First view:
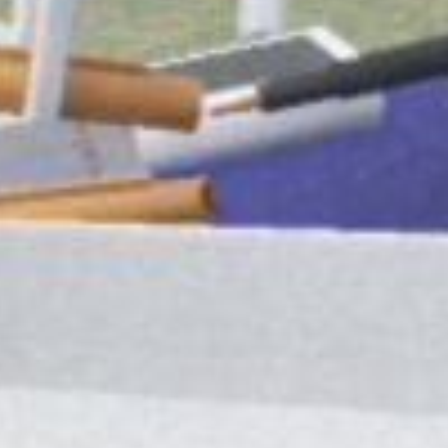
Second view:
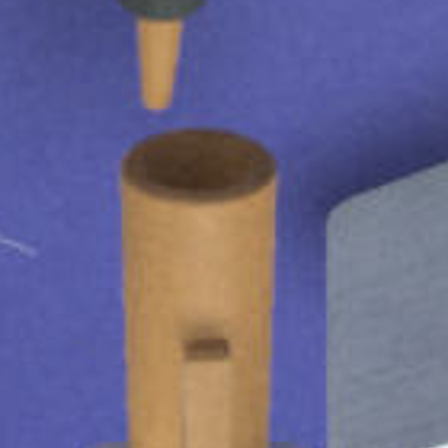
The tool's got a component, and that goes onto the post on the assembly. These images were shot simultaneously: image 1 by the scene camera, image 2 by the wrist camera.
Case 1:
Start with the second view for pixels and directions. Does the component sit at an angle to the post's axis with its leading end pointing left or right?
Left

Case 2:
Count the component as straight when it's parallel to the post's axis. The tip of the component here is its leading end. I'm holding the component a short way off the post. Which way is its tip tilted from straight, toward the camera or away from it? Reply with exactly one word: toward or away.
away

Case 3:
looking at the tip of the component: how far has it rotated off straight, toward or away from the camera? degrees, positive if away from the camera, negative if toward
+21°

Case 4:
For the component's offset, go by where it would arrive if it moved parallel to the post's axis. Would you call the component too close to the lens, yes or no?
Yes

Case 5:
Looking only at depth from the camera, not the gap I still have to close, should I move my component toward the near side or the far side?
Toward the far side.
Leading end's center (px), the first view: (195, 106)
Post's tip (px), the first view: (209, 112)
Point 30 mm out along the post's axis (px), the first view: (64, 148)
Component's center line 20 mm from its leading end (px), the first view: (98, 95)
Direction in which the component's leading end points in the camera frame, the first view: [0.84, 0.06, 0.55]
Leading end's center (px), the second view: (198, 162)
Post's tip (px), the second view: (156, 98)
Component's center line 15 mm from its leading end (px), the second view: (198, 334)
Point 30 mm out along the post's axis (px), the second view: (147, 334)
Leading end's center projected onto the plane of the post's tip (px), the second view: (200, 131)
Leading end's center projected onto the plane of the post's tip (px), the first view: (210, 102)

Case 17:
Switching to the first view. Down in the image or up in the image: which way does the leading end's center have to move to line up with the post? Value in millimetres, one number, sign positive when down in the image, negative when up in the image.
1.9

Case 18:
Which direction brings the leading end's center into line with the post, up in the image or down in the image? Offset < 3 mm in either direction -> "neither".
neither

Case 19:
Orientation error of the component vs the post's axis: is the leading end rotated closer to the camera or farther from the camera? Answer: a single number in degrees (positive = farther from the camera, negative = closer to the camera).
9

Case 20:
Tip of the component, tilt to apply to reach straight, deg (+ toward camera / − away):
9°
